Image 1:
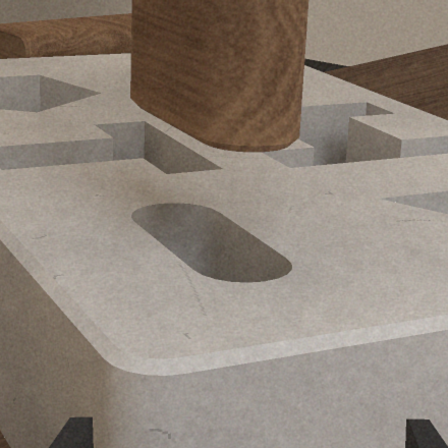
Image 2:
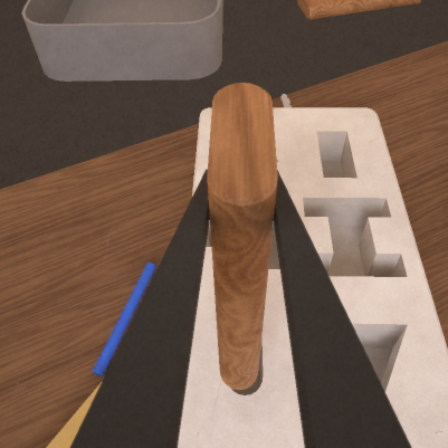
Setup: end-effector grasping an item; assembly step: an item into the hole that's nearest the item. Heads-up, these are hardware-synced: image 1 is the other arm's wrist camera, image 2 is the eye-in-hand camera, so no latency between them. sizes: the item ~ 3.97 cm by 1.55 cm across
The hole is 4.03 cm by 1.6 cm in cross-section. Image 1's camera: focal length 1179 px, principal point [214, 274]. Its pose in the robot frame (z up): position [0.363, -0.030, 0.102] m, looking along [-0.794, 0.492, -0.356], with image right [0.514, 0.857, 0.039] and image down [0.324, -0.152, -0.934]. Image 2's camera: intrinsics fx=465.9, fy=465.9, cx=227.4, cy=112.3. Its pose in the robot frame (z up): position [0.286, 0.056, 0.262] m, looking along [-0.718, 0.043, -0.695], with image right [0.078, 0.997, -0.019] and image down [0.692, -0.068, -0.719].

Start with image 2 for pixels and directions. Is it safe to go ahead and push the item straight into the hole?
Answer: Not yet. Shift the item 2.4 mm to the right and 4.2 mm away from the viewer. Then slide it straight in.
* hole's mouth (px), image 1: [207, 239]
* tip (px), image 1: [209, 122]
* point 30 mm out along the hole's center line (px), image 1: [214, 55]
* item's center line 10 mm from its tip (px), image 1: [212, 57]
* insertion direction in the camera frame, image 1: [-0.04, 0.93, 0.36]
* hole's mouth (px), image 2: [244, 345]
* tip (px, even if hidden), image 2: [239, 337]
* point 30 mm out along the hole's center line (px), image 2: [245, 318]
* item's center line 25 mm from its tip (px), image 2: [239, 311]
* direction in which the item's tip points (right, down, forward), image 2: [0.01, 0.73, 0.69]
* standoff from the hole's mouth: 20.5 mm
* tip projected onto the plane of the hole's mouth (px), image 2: [239, 355]
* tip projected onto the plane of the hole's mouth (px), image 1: [205, 248]
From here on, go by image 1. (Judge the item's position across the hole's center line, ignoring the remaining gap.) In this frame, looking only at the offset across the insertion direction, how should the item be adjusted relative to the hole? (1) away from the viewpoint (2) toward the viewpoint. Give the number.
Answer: 1
